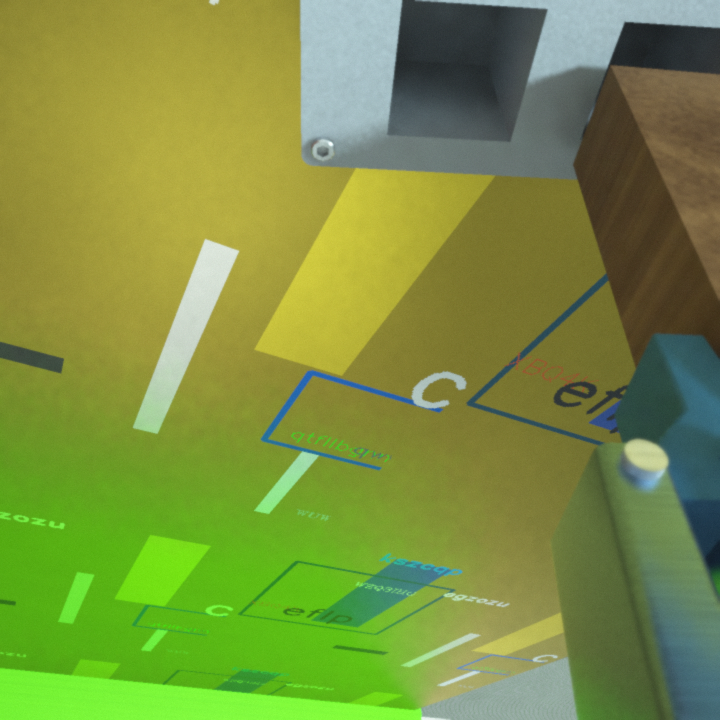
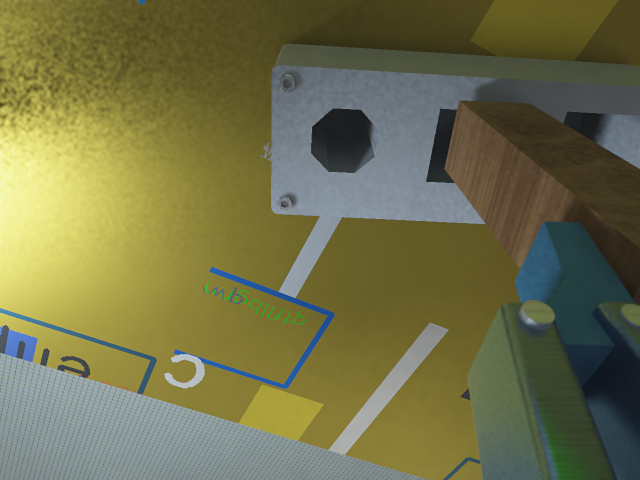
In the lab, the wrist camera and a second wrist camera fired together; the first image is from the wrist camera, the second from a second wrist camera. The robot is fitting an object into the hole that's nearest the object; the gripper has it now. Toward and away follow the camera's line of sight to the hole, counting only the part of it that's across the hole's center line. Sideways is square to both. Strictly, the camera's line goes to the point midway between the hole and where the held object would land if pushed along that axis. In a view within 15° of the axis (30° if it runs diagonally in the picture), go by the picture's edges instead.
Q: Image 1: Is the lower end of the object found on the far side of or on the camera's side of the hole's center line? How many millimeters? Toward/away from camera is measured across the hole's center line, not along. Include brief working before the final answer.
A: Image 1: tip at (642, 122), hole at (659, 88)
Image 2: tip at (485, 137), hole at (470, 148)
Let g be the gap along the axis, d the offset away from image 1's camera, and s the offset to the right in image 1
s ≈ -6.3 mm
In image 1 it looks 4.2 mm out along the axis: 0.58 g + 0.81 d + 0.03 s = 4.2
In image 2 it looks 0.2 mm out along the axis: 0.45 g - 0.89 d = 0.2
Solving: g = 4.6 mm, d = 2.1 mm
So: far side, 2.1 mm

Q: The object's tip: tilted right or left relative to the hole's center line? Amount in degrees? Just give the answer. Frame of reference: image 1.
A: right, 2°

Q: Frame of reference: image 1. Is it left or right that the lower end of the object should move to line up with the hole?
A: right

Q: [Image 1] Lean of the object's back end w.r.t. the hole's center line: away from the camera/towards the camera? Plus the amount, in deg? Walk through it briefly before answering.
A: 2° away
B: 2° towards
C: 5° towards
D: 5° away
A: If it were straight, the object would be seen about 37° from end-on
It's seen about 35° from end-on
Its back end leans 37 - 35 = 2° towards the camera, so its tip points away from the camera
So: B

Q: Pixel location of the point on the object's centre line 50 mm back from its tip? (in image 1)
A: (709, 263)

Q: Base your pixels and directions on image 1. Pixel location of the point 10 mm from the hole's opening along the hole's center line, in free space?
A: (673, 110)

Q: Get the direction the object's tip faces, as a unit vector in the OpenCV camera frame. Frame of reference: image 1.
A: [0.06, -0.77, 0.64]

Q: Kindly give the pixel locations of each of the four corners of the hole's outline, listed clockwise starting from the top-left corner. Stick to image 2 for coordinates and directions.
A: (440, 108), (518, 113), (497, 185), (426, 181)

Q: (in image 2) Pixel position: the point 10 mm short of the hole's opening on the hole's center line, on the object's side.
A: (478, 158)

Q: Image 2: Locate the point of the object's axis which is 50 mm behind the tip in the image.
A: (555, 200)

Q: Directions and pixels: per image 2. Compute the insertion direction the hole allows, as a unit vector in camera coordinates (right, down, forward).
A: [-0.01, -0.52, 0.86]

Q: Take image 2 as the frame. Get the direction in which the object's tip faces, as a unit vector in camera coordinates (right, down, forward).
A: [-0.06, -0.52, 0.85]

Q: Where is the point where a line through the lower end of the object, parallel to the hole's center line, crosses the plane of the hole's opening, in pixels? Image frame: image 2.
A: (481, 133)

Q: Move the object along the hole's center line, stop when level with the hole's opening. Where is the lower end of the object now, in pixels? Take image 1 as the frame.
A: (636, 112)
